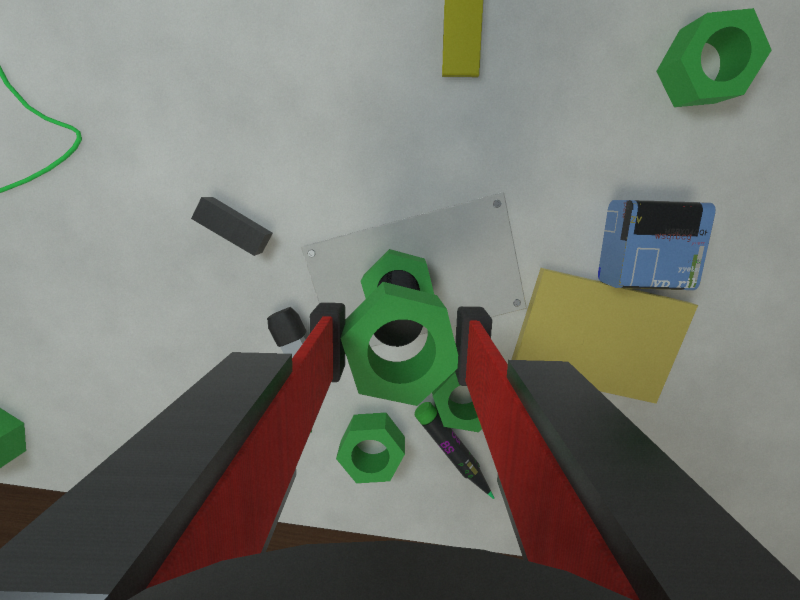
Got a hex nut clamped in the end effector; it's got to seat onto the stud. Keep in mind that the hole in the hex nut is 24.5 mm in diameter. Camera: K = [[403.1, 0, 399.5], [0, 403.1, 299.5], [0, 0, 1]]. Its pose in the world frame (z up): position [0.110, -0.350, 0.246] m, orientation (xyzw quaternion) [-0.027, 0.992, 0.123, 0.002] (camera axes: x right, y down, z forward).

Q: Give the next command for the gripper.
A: Swing the hex nut's back end 5 degrees left, pivoting on its leading end. Shift the hex nut 0.8 mm left and 2.0 mm towards the camera. Then guide it straight on.

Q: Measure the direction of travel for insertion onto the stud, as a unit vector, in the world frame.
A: [0.00, 0.00, -1.00]

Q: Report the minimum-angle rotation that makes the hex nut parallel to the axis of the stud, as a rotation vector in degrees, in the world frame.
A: [0, 5, 0]

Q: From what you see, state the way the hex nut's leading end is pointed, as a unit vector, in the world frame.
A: [0.09, 0.00, -1.00]

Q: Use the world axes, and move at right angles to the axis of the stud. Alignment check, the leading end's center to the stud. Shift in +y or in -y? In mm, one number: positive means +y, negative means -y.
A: -2.0
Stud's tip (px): (396, 321)
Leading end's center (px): (397, 333)
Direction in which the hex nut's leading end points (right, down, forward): [-0.08, -0.25, 0.97]
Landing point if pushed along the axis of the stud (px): (397, 326)
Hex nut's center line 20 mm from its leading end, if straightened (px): (396, 351)
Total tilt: 5 degrees
